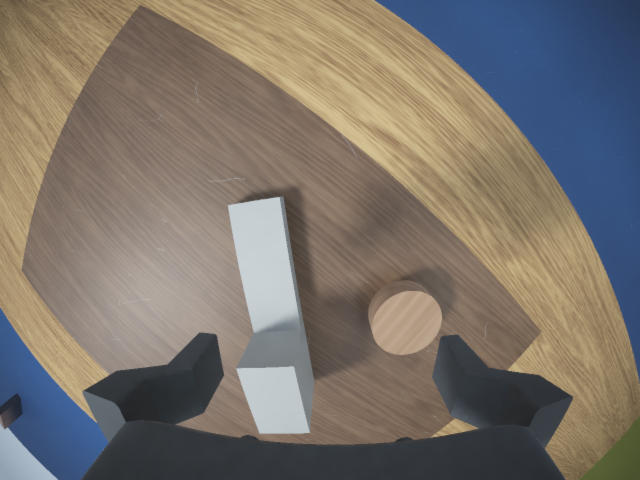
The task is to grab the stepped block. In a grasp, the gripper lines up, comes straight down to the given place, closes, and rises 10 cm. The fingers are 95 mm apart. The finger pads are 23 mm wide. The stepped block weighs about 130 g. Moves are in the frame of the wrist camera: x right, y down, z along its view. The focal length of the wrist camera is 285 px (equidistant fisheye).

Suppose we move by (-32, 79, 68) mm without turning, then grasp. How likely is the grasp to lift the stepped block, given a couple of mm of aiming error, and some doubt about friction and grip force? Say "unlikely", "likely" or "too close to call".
too close to call

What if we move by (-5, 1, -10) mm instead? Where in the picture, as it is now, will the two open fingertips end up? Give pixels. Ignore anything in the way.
(201, 365) and (433, 370)

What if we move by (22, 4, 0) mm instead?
(270, 368) and (477, 360)

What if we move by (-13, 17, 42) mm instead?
(225, 353) and (384, 358)

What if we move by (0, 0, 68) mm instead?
(254, 317) and (397, 318)
